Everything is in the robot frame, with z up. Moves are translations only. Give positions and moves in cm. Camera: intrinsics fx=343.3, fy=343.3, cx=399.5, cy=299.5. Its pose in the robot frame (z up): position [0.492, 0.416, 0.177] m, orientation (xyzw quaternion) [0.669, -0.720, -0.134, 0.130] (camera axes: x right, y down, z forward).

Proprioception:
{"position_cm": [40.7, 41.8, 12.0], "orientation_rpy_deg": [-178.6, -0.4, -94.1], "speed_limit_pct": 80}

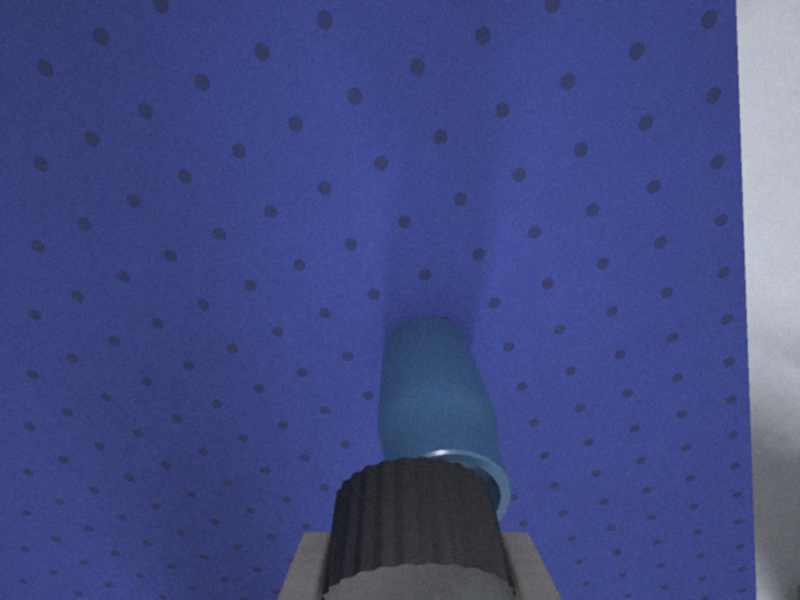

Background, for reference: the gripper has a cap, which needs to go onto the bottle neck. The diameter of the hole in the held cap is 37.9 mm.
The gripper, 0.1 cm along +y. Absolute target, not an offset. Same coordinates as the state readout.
[40.7, 41.9, 12.0]
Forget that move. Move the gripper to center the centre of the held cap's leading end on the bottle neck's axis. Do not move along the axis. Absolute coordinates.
[40.0, 40.8, 12.0]
